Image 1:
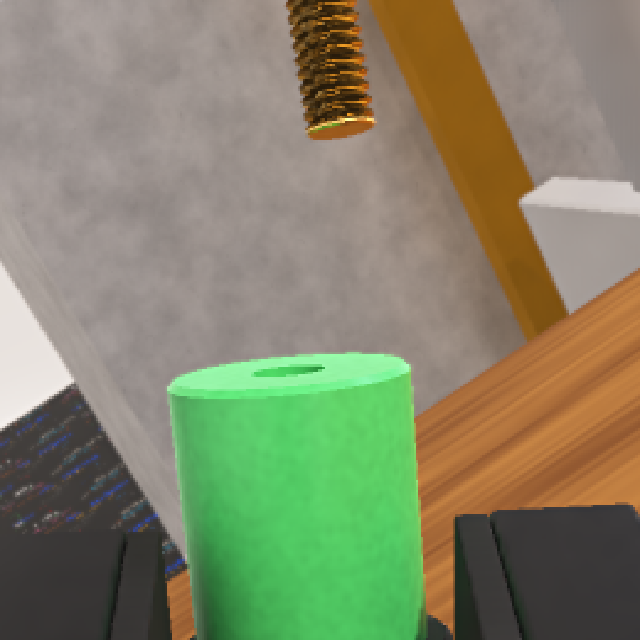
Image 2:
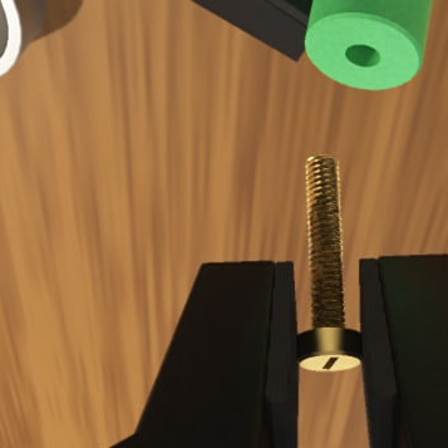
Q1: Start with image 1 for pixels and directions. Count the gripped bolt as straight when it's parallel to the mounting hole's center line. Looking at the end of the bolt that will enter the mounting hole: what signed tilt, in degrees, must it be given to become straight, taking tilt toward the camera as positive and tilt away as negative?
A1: -11°

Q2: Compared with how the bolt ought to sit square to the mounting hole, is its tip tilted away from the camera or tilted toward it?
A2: Toward it

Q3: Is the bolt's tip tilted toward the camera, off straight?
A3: Yes.

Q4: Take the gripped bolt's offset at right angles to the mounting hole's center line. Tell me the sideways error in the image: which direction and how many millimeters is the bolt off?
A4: Right, 4.1 mm

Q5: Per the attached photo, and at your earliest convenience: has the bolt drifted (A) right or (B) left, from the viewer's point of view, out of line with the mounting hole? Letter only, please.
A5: A

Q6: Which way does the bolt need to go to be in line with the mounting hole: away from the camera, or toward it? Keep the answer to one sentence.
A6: It needs to go away from the camera.

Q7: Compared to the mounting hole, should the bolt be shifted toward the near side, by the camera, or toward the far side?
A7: Toward the far side, 1.3 mm.

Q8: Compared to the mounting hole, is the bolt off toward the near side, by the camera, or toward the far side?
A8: Toward the near side, 1.3 mm.

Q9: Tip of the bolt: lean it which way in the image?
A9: Left

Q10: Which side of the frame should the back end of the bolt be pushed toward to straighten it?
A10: Right

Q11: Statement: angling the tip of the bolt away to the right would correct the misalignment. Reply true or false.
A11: false
